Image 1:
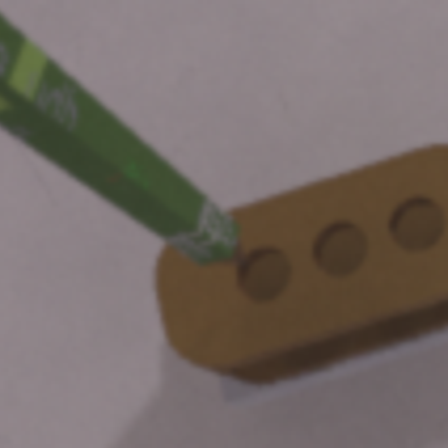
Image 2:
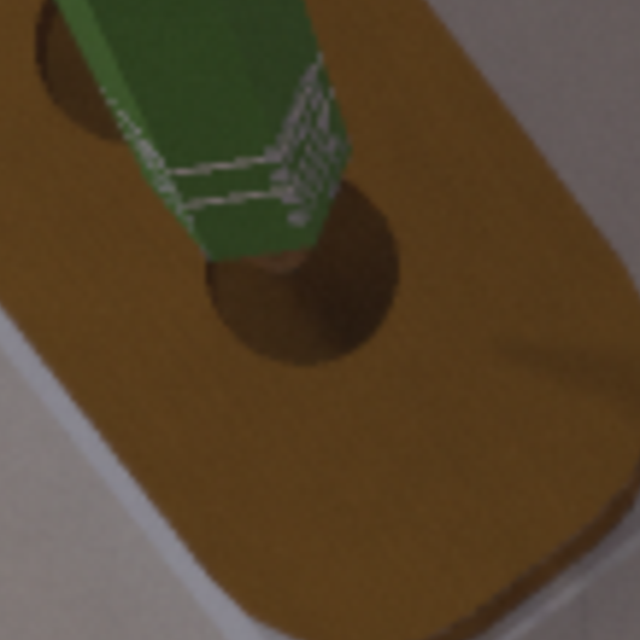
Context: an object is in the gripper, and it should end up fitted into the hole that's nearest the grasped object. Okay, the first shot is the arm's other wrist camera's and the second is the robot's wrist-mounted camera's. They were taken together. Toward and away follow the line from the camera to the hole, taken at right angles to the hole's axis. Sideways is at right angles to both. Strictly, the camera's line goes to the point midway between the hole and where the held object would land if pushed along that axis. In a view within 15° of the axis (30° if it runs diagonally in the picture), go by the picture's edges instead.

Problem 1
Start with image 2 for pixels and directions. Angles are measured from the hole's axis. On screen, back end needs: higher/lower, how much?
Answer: Lower, 7°
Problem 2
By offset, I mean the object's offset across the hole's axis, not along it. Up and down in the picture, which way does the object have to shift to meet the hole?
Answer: Up
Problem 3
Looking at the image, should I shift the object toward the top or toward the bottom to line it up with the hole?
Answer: Shift it toward the top of the image.
